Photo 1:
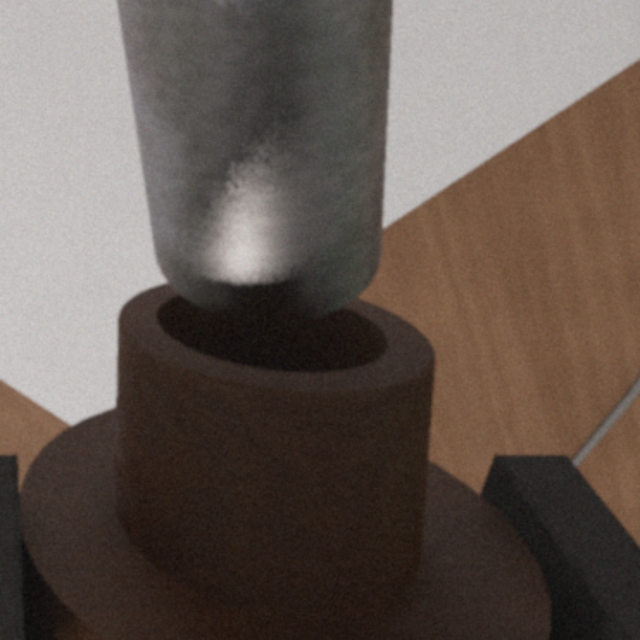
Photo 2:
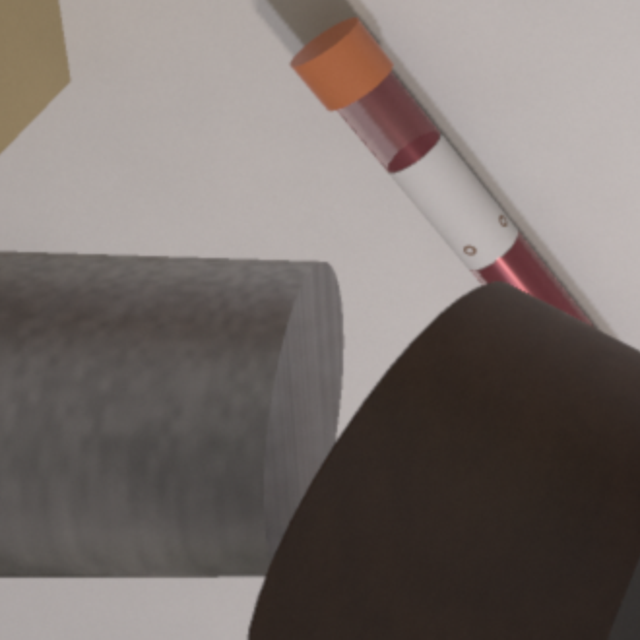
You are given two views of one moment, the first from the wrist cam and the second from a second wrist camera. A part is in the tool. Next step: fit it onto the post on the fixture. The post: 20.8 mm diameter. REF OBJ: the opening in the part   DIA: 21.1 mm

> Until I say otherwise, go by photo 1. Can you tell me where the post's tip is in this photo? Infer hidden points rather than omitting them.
(262, 241)
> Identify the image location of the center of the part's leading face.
(267, 324)
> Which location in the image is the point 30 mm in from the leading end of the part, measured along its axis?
(254, 607)
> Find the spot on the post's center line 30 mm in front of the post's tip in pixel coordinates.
(273, 435)
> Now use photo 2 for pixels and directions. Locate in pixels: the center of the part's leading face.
(395, 474)
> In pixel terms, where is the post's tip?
(308, 413)
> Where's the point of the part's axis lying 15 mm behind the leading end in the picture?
(590, 580)
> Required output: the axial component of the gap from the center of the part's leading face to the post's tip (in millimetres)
6.5 mm
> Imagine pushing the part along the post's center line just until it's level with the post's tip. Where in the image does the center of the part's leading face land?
(292, 473)
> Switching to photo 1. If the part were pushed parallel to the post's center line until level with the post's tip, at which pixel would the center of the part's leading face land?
(264, 274)
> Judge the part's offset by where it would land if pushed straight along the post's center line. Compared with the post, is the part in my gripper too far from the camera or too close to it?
It's too close to the camera.
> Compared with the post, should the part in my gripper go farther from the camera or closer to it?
It should go farther from the camera.
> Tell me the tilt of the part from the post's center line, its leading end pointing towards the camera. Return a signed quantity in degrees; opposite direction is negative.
-26.6
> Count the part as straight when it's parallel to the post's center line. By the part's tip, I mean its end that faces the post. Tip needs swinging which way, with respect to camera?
Toward the camera.
